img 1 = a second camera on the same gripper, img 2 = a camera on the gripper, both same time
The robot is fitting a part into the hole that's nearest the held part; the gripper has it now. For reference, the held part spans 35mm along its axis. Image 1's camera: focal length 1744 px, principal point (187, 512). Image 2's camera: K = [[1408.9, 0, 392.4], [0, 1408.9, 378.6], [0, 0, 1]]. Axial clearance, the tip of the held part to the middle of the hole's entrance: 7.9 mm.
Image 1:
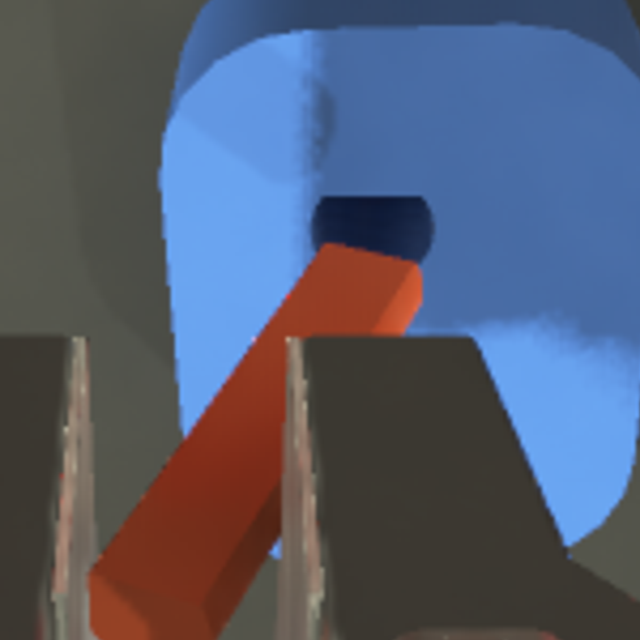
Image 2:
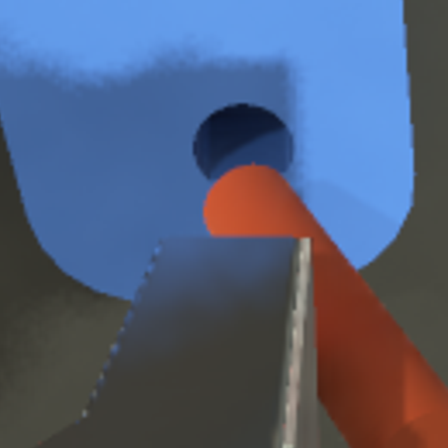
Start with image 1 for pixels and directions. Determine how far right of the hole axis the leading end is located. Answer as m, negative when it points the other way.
-0.0002
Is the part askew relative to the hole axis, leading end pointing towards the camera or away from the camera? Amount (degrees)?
0.1° towards
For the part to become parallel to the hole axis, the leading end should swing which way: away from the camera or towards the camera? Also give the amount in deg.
0.1° away
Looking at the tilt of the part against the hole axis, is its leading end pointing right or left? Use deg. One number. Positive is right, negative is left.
+18.6
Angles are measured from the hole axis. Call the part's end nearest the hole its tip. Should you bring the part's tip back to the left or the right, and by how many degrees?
The left, 18.6°
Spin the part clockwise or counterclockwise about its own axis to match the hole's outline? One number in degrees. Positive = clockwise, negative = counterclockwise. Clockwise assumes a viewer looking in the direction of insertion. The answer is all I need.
-4.0
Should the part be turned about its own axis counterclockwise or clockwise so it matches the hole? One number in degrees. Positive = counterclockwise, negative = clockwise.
+4.0
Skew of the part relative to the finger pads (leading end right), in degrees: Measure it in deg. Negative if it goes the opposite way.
+23.9
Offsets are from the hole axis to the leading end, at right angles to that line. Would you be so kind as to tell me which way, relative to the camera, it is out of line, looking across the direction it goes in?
Toward the camera
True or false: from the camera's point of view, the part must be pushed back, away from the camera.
True
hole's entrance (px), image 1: (371, 230)
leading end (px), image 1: (368, 280)
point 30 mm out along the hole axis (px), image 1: (366, 504)
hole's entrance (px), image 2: (243, 149)
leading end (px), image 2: (248, 206)
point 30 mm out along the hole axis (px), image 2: (247, 362)
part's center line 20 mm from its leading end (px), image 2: (340, 336)
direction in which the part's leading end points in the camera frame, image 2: [-0.40, -0.55, 0.73]
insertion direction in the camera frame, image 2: [-0.09, -0.62, 0.78]
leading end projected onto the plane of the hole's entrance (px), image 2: (247, 158)
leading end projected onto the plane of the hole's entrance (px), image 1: (369, 219)
